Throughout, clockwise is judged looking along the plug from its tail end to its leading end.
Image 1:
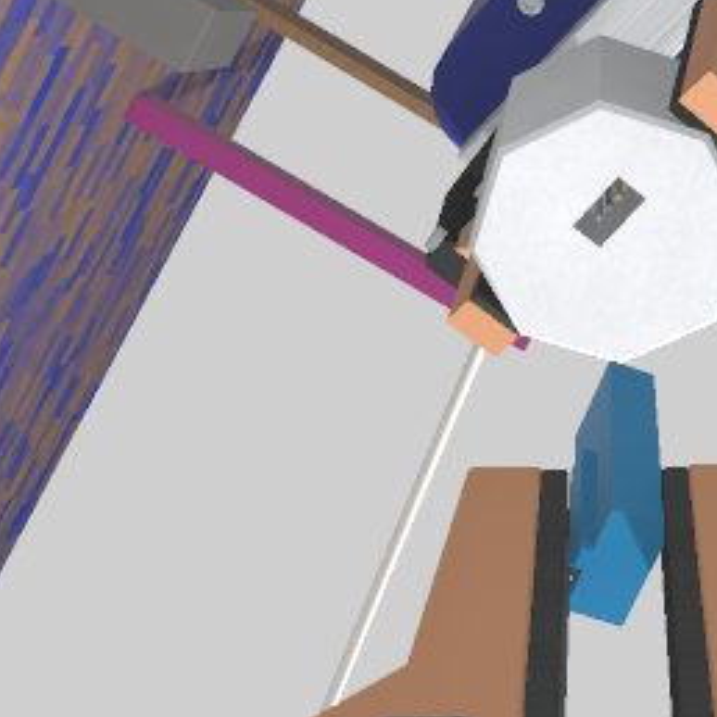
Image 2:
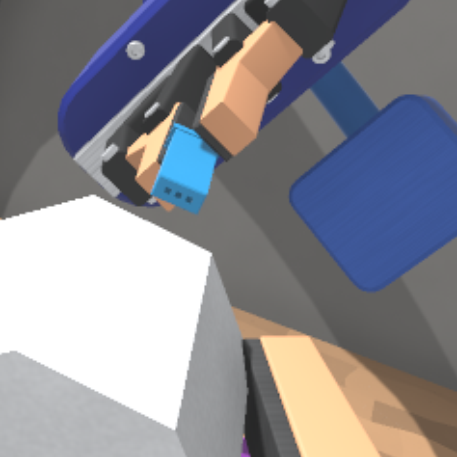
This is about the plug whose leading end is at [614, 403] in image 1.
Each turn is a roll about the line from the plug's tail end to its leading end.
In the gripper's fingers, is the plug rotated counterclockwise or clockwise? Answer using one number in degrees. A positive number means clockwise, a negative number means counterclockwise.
+22
